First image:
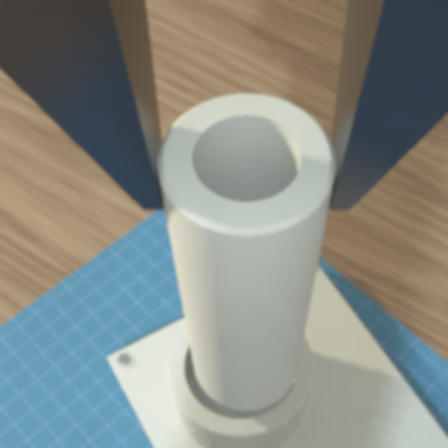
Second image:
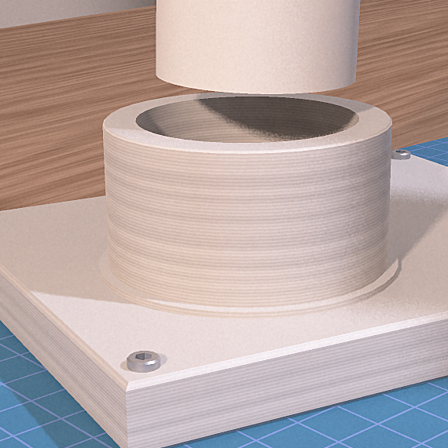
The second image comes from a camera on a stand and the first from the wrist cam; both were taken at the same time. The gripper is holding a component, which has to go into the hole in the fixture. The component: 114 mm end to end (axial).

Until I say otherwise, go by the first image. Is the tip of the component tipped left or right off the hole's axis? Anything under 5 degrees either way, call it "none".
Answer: none

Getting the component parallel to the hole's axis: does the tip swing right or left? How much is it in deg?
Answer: 0 degrees

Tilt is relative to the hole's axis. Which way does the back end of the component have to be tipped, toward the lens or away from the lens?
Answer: Away from the lens

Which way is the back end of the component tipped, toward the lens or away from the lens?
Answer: Toward the lens

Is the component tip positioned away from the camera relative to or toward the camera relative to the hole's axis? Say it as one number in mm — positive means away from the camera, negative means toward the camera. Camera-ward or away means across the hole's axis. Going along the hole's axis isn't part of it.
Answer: -2

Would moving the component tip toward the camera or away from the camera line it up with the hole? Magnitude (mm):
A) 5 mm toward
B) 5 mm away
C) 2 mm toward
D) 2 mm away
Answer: D
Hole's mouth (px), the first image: (240, 364)
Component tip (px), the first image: (246, 359)
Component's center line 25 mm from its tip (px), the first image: (246, 331)
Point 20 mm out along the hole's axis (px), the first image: (240, 341)
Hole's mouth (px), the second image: (247, 117)
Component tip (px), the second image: (255, 75)
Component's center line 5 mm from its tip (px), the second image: (256, 48)
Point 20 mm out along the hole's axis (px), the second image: (246, 11)
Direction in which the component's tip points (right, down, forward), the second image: [-0.03, 0.95, 0.31]
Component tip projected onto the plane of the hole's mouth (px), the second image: (255, 115)
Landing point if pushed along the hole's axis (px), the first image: (246, 368)
